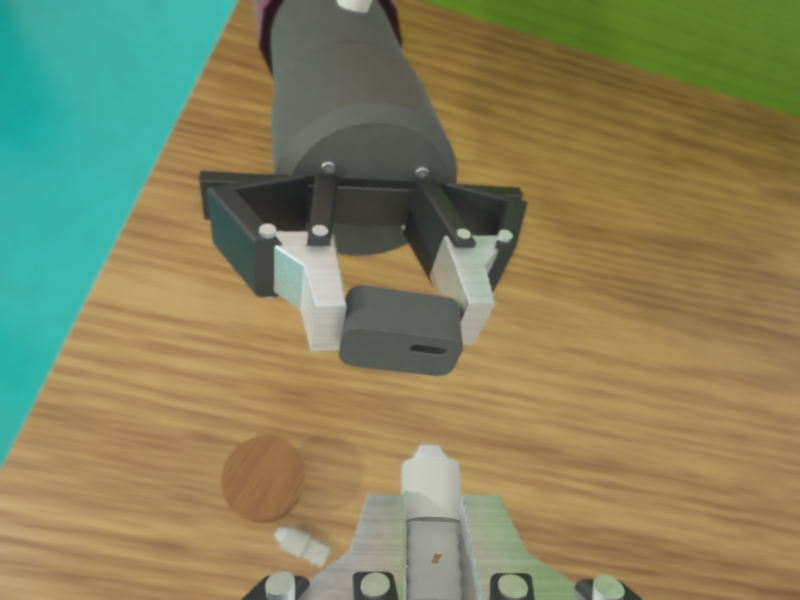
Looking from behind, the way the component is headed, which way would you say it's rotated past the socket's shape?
Counterclockwise.
